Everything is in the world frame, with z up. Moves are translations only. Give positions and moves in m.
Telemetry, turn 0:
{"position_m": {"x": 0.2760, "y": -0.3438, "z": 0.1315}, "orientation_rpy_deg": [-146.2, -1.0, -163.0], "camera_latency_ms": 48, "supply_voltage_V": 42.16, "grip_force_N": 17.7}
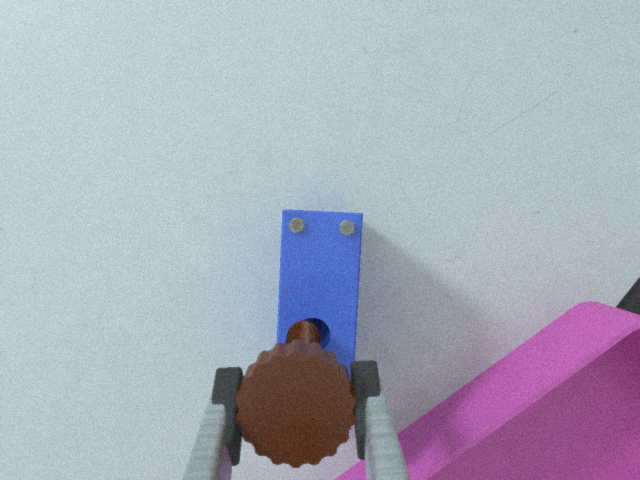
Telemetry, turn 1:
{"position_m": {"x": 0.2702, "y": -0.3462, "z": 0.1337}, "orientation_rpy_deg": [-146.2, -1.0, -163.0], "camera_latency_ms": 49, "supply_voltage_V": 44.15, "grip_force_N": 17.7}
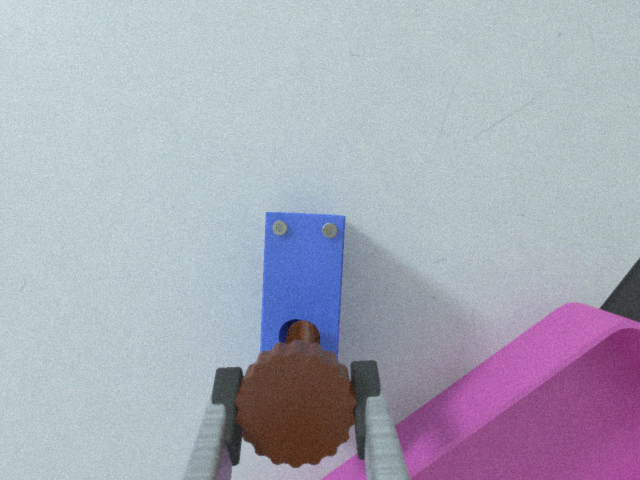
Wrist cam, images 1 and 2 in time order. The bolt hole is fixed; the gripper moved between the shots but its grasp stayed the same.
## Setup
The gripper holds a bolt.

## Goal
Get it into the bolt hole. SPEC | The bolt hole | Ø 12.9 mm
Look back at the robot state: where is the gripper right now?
{"x": 0.2702, "y": -0.3462, "z": 0.1337}

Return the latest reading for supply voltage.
44.15 V

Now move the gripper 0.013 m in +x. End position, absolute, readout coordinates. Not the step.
{"x": 0.2832, "y": -0.3462, "z": 0.1337}
